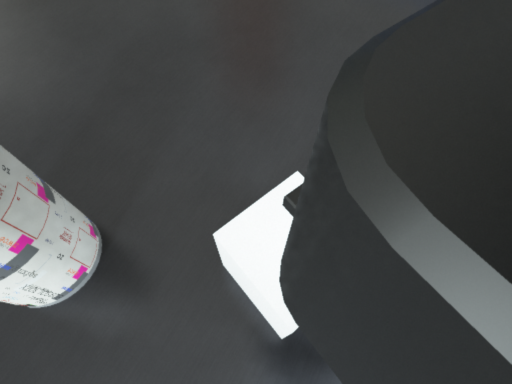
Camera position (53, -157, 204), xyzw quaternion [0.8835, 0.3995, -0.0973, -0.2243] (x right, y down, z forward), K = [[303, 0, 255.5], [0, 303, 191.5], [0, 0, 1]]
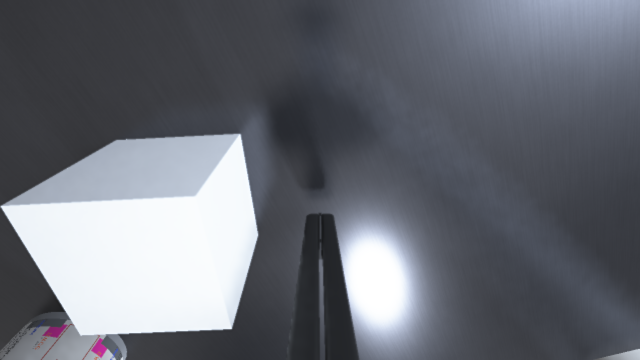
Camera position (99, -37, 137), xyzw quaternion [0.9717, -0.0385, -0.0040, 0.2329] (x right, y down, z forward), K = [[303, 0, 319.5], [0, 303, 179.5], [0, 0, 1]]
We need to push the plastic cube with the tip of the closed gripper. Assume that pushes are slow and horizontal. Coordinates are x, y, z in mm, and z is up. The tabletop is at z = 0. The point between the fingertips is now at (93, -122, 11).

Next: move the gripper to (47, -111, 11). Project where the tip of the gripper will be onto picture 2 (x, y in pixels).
(223, 205)

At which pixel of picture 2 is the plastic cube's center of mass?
(168, 224)

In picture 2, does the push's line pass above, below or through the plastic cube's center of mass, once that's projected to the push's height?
Through it

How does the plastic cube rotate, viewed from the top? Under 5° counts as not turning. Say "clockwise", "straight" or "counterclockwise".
straight

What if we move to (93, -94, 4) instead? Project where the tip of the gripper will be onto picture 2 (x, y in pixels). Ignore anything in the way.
(315, 161)

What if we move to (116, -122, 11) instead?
(365, 214)
